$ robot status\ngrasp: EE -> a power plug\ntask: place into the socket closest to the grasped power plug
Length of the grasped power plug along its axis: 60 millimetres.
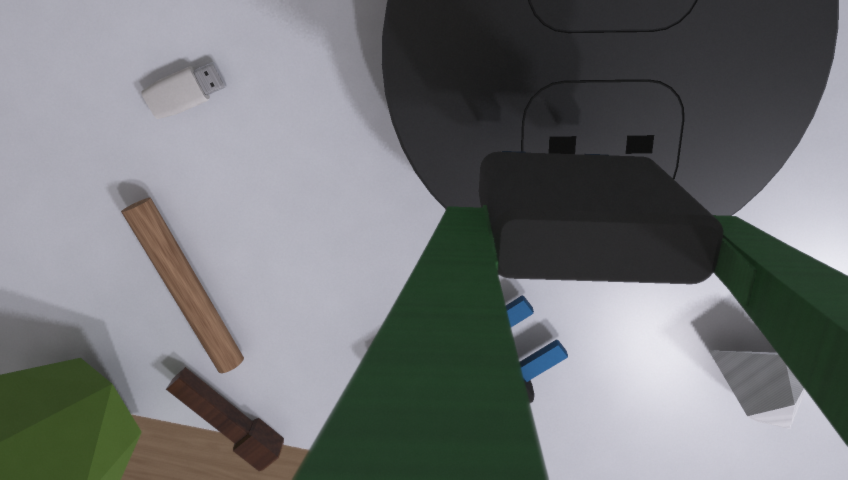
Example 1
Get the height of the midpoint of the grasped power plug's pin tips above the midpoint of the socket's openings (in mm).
13 mm
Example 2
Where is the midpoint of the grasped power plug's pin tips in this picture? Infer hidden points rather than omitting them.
(553, 159)
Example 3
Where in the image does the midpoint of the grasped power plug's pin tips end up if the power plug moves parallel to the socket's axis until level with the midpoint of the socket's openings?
(546, 147)
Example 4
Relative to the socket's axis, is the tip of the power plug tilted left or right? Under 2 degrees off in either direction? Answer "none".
none
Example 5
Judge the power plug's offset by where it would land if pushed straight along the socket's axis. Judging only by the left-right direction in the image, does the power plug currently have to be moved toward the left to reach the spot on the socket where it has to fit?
No
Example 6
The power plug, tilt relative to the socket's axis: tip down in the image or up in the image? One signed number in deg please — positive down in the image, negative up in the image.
-0.2
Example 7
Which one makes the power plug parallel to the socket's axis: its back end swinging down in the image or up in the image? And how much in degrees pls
Up, 0.2 degrees
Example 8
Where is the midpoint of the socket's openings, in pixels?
(601, 145)
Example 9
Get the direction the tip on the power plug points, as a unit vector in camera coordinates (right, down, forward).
[0.00, -0.39, 0.92]
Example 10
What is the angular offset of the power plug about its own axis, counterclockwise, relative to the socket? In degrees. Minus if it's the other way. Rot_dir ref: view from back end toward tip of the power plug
-2.8
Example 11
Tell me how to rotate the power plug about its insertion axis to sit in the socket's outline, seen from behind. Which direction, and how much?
Counterclockwise, 2.8 degrees
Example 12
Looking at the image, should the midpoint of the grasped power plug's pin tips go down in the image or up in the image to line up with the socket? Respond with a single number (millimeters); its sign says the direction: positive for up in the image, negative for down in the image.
+1
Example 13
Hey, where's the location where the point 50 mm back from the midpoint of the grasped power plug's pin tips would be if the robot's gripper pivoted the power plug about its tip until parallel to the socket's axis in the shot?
(594, 229)
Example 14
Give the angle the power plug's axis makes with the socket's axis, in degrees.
0.3 degrees
